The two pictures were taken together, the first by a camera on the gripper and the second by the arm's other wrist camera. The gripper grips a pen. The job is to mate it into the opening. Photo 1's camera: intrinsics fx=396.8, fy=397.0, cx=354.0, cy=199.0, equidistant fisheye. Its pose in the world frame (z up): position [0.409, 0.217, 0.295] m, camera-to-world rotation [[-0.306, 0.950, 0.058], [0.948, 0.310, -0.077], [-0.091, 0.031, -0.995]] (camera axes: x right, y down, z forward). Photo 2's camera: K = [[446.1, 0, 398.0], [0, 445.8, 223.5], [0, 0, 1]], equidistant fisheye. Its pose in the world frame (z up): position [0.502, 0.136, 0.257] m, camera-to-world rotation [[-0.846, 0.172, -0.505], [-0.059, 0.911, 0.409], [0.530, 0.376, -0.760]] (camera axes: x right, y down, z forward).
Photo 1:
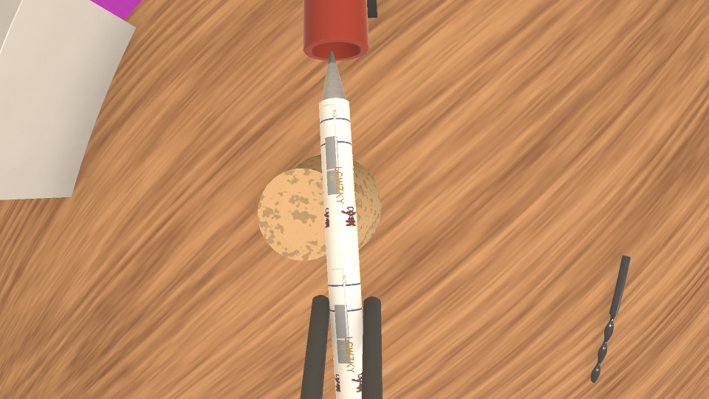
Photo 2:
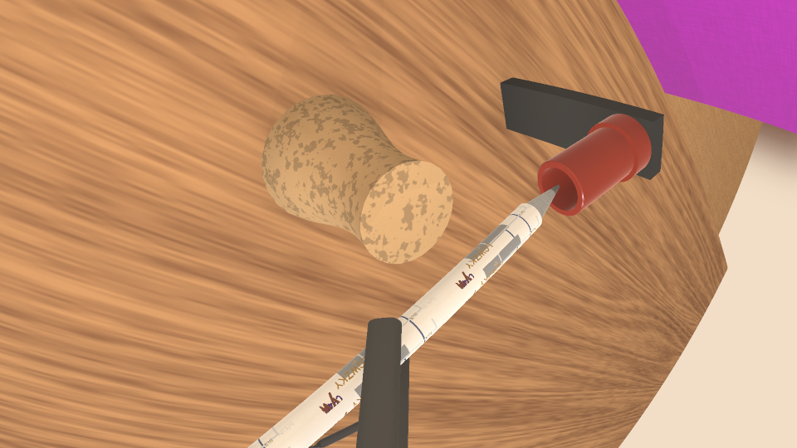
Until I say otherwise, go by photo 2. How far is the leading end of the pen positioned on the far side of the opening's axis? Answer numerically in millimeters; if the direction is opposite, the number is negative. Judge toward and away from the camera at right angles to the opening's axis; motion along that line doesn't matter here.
-1.1
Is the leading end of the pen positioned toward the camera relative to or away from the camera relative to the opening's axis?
Toward
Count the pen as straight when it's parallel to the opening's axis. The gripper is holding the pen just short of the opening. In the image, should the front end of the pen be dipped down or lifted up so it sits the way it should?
down
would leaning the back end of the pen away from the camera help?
yes
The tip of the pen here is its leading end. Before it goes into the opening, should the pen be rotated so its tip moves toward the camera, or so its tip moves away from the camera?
It should be rotated so its tip moves toward the camera.
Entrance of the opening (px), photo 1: (336, 51)
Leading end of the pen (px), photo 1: (331, 52)
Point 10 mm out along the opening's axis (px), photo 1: (336, 78)
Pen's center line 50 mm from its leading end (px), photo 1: (338, 193)
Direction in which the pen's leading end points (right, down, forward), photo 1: [-0.06, -0.99, 0.14]
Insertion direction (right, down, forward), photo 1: [-0.03, -1.00, -0.03]
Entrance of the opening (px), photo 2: (559, 189)
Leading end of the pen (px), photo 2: (558, 185)
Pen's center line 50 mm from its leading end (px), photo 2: (475, 269)
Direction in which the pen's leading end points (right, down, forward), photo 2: [0.71, -0.56, 0.43]
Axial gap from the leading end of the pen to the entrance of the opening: 0.2 mm
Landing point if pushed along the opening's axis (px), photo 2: (558, 185)
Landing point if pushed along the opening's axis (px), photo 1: (331, 51)
